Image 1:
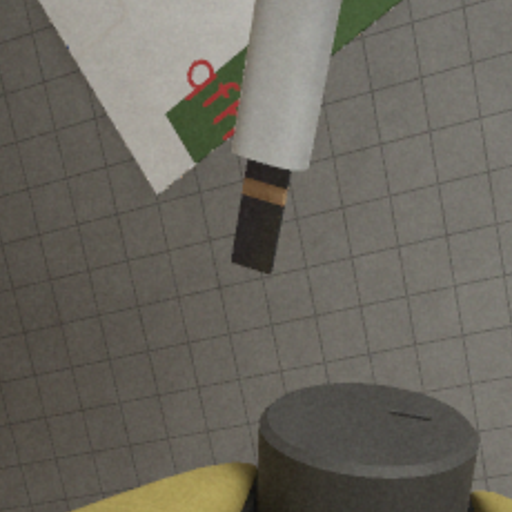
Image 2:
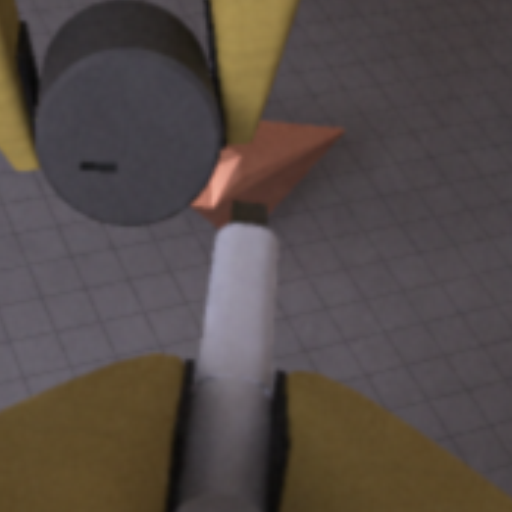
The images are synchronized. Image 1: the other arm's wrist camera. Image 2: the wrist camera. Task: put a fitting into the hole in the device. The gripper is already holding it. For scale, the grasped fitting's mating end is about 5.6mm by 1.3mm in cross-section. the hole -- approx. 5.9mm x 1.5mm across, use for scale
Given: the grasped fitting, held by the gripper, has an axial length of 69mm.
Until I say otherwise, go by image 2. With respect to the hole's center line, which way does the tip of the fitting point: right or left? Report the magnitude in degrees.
Right, 9 degrees
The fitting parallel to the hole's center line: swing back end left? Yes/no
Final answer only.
No
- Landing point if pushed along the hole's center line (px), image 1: (249, 397)
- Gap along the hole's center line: 18.7 mm
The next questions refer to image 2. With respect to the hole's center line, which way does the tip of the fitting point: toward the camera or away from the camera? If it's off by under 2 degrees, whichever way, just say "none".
none
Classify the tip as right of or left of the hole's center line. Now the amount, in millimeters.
Right, 23.6 mm
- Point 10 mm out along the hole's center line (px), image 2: (99, 194)
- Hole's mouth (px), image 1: (409, 415)
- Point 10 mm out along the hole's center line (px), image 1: (417, 348)
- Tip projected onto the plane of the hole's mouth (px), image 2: (238, 153)
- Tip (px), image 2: (250, 205)
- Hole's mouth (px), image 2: (99, 167)
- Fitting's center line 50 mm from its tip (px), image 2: (230, 410)
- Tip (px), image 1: (251, 267)
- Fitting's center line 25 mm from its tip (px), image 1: (287, 61)
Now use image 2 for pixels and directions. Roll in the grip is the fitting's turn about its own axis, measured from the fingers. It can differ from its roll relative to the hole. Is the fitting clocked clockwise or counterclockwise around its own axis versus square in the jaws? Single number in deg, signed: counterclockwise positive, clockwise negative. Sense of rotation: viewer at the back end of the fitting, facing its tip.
0
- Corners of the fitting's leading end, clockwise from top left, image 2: (232, 199), (268, 204), (267, 211), (231, 206)
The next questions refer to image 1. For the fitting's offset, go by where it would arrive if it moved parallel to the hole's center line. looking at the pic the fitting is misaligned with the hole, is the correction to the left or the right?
to the right
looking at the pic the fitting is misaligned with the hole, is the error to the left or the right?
to the left
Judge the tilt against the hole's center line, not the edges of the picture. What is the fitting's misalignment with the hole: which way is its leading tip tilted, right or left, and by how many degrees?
Left, 9 degrees
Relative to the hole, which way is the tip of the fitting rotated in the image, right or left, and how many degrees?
Left, 9 degrees
